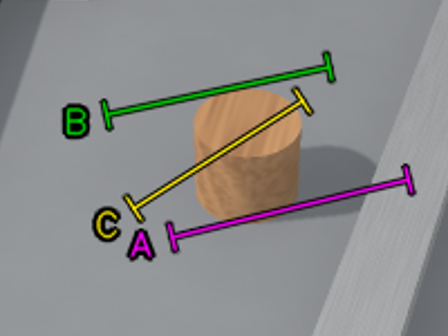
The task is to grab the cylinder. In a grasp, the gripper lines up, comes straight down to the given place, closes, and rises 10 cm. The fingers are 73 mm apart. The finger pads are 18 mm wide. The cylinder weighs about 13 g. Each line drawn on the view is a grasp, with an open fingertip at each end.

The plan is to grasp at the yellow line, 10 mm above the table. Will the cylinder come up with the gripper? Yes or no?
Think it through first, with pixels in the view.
Open fingertips: (133, 208) and (302, 101)
Way in: clear.
The fingers overlap it by 17 mm from their tips.
Width at the pads: 31 mm
Once gripped, the pads press on it head-on.
Weight: about 13 g
Center of mass: (247, 156), 9 mm horizontally from the middle of where it's gripped
The pads can hold that.
Answer: Yes
